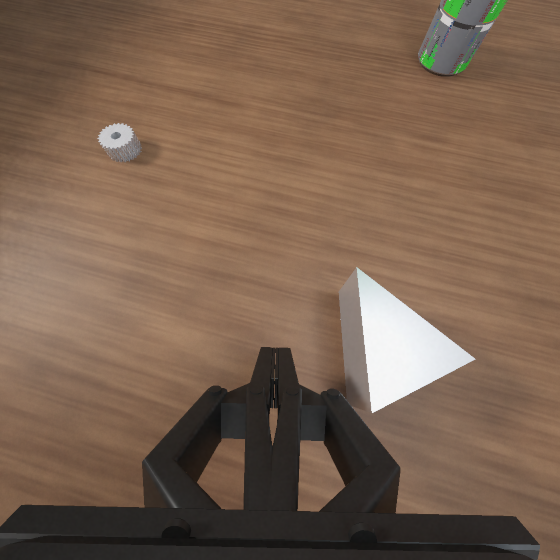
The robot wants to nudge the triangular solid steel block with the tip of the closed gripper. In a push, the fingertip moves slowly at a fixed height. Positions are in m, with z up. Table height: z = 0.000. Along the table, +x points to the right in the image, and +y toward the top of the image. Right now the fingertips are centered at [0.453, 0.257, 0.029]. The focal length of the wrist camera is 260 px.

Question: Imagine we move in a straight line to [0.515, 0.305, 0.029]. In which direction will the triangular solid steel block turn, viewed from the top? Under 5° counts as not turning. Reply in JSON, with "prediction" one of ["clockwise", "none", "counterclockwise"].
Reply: {"prediction": "clockwise"}

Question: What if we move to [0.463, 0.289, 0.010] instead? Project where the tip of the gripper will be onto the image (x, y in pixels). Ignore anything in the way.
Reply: [289, 311]

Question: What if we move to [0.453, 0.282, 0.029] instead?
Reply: [276, 314]

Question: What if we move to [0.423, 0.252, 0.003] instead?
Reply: [227, 370]

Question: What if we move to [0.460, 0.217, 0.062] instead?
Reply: [294, 463]

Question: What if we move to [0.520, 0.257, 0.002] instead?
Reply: [378, 362]

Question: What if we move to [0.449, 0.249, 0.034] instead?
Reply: [267, 375]

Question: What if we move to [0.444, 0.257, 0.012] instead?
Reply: [260, 361]
